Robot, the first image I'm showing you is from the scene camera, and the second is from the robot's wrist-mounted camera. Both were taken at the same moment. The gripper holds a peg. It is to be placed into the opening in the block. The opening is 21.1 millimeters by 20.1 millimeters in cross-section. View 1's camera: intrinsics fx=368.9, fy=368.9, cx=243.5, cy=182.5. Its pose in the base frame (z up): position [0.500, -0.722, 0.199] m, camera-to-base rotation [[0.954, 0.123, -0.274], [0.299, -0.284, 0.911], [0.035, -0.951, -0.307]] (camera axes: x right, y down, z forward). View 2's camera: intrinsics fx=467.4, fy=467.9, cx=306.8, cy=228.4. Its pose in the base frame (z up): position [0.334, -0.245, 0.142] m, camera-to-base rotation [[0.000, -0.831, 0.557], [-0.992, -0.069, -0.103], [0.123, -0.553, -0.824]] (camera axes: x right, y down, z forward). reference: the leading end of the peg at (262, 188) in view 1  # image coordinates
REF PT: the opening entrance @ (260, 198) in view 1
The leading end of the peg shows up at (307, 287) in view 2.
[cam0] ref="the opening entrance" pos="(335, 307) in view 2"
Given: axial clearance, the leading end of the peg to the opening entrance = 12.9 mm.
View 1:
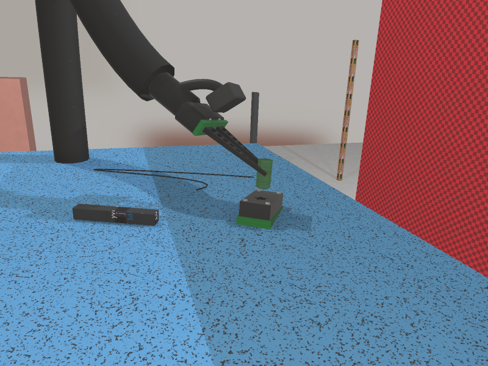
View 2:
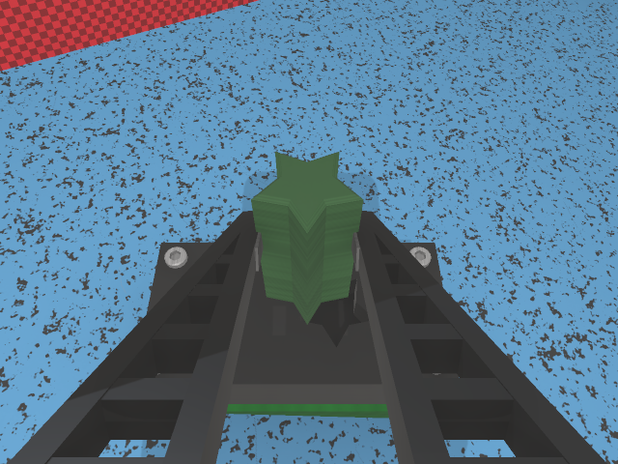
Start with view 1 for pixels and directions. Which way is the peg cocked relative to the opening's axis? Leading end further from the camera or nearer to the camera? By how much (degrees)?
0°
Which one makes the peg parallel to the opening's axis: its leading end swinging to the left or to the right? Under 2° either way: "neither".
neither
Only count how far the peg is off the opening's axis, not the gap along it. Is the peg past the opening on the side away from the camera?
Yes
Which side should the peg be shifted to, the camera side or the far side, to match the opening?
The camera side, 7.4 mm.
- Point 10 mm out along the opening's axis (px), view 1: (261, 191)
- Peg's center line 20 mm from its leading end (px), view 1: (264, 173)
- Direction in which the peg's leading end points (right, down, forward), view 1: [-0.09, 0.98, 0.20]
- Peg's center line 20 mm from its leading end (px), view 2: (307, 243)
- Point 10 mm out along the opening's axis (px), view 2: (337, 291)
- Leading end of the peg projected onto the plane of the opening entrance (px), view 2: (307, 308)
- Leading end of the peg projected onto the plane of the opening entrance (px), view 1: (262, 197)
